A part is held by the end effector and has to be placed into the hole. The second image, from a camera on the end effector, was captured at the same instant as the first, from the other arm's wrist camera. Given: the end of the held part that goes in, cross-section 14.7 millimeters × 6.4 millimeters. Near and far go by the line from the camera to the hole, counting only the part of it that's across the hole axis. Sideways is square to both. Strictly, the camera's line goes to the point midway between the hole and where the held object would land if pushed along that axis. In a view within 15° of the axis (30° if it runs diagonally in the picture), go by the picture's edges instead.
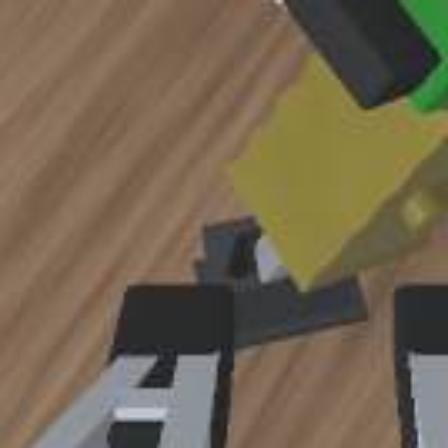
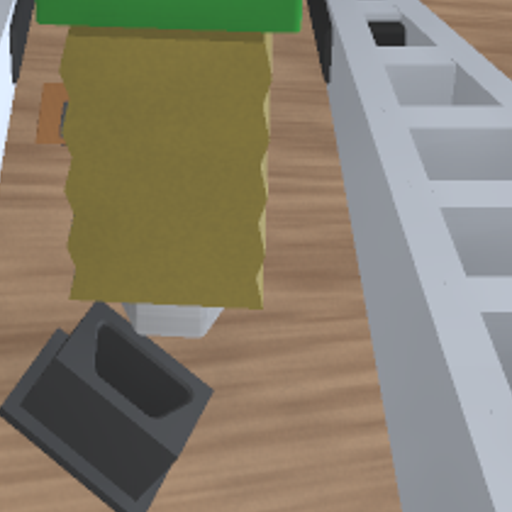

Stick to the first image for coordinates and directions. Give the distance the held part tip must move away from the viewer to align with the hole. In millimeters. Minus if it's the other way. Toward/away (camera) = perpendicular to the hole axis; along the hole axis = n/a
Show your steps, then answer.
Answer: The first image: leading end at [287, 254], hole at [276, 246]
The second image: leading end at [171, 320], hole at [136, 374]
Let g be the gap along the axis, d the offset away from the first image's camera, and s the offset to the right in the first image
s ≈ 1.5 mm
In the first image it looks -1.3 mm out along the axis: 0.5 g + 0.87 d - 0.01 s = -1.3
In the second image it looks 8.3 mm out along the axis: 0.62 g - 0.79 d + 0.04 s = 8.3
Solving: g = 6.6 mm, d = -5.3 mm
So: 5.3
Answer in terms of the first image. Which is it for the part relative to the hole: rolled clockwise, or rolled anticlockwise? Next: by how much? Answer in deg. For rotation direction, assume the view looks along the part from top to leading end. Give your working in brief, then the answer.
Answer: Across its leading end, its midline runs from [276, 237] to [298, 271]
Matched to the hole, that would run from [282, 236] to [292, 272]
So it's rolled about 20° anticlockwise
So: Anticlockwise, 20°
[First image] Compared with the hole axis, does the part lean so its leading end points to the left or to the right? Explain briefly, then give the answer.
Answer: Leading end at [287, 254]
30 mm back along its center line: [390, 137]
If it were straight, that would be at [281, 141]
The difference has a component of 110.9 px to the right
At about 7.66 px/mm, that's 110.9 / 7.66 = 14.5 mm
Its top leans asin(14.5 / 30) = 29° that way, so its leading end points to the left
So: Left
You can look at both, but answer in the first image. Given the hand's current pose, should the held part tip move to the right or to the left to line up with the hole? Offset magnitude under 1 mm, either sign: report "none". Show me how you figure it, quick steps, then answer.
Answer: Leading end at [287, 254], hole at [276, 246]
Gap along the axis ≈ 6.6 mm
Pushed straight in, it lands at [288, 276]
Its miss has a component of 10.1 px to the right
Scale that way ≈ 6.72 px/mm
Offset = 10.1 / 6.72 = 1.5 mm
So: Left
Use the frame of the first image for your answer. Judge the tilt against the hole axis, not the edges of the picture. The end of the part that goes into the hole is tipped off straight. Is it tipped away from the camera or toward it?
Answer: toward
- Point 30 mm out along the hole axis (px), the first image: [269, 136]
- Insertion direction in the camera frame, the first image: [0.01, 0.50, 0.86]
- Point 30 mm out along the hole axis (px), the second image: [238, 255]
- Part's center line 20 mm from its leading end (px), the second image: [171, 202]
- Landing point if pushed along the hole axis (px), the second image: [150, 344]
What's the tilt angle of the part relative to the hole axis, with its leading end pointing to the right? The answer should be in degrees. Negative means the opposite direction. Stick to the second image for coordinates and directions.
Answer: 29
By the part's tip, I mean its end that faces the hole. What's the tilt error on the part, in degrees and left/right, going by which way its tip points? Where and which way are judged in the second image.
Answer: 29° right
